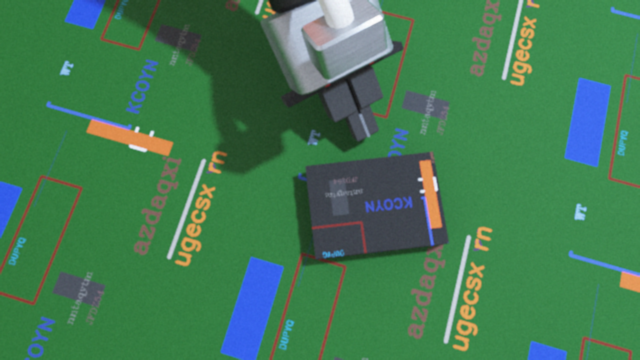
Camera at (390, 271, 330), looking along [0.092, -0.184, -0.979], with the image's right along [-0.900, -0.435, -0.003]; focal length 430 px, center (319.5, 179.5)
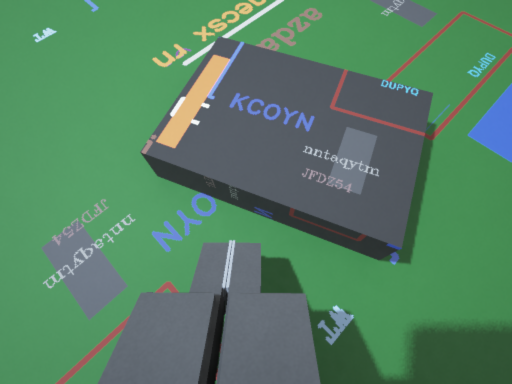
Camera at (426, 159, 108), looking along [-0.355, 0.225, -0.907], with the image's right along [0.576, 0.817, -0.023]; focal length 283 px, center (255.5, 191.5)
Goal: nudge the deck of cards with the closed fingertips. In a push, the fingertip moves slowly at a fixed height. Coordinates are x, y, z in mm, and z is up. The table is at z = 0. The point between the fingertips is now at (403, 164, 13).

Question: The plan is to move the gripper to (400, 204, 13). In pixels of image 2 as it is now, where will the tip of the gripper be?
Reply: (319, 184)

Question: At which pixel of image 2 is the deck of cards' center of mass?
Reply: (290, 136)

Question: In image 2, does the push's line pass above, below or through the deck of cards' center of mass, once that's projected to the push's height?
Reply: Below it

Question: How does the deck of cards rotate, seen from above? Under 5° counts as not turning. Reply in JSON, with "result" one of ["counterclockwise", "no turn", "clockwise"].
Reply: {"result": "counterclockwise"}

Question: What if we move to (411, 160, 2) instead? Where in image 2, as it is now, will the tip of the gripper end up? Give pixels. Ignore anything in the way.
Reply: (238, 284)

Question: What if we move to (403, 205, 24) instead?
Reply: (334, 173)
